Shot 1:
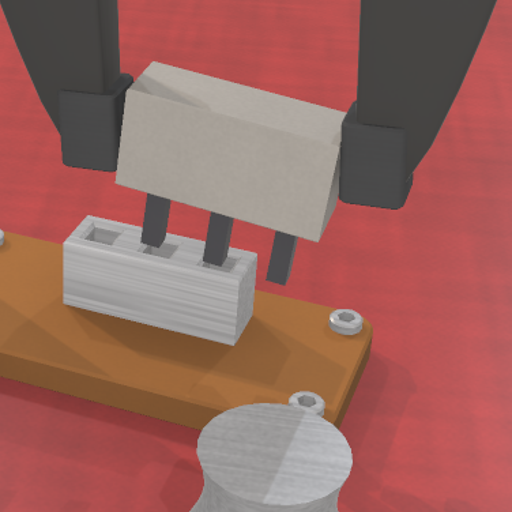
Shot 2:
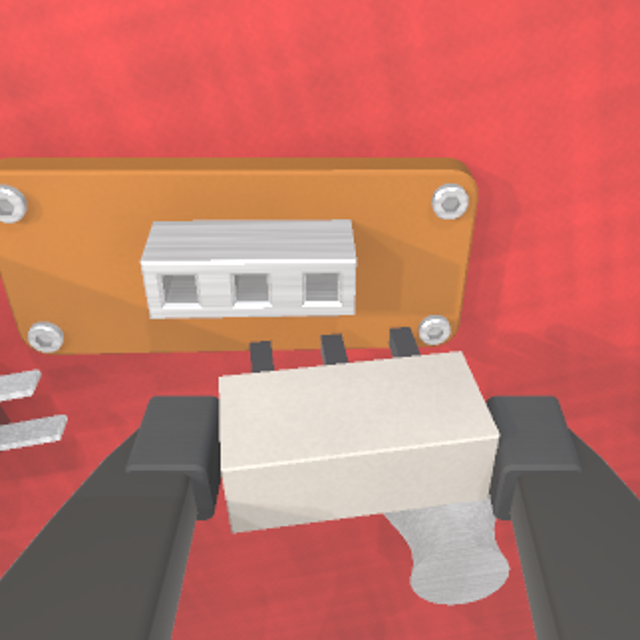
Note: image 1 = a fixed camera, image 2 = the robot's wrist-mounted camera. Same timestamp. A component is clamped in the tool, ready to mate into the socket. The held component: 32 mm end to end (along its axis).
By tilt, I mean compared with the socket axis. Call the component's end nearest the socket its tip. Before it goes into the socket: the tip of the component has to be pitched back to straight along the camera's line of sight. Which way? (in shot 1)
Toward the lens

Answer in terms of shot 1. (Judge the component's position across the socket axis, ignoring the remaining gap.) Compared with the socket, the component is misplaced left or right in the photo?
Right

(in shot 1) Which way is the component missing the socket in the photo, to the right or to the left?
It's missing it to the right.

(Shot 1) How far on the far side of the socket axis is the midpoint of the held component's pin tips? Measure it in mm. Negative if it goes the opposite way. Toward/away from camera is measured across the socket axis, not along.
-11

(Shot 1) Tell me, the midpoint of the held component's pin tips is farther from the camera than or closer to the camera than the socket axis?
Closer

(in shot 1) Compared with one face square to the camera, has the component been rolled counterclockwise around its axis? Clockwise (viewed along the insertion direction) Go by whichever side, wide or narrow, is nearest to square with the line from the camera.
No

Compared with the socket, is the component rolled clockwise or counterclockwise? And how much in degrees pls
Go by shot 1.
Counterclockwise, 2 degrees

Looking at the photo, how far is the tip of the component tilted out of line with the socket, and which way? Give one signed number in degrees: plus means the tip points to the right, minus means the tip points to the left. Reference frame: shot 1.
-5°

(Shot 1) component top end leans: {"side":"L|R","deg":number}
{"side":"R","deg":5}
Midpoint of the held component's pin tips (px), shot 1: x=214, y=259
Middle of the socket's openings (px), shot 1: x=160, y=246
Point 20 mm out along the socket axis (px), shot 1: x=164, y=153
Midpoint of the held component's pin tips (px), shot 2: x=331, y=342
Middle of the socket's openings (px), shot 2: x=251, y=290
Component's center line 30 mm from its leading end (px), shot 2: x=361, y=474
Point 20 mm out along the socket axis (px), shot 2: x=245, y=365
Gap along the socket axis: 5 mm
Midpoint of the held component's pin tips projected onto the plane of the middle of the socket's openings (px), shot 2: x=329, y=325
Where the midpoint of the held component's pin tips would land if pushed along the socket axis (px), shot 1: x=213, y=281

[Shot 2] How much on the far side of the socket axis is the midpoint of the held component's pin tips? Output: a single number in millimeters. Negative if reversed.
7

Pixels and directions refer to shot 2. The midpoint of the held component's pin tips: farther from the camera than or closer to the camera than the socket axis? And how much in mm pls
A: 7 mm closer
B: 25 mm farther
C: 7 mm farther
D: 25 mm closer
C

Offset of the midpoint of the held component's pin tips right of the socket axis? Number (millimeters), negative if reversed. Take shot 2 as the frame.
14

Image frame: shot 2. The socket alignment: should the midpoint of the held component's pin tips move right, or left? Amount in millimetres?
Left, 14 mm
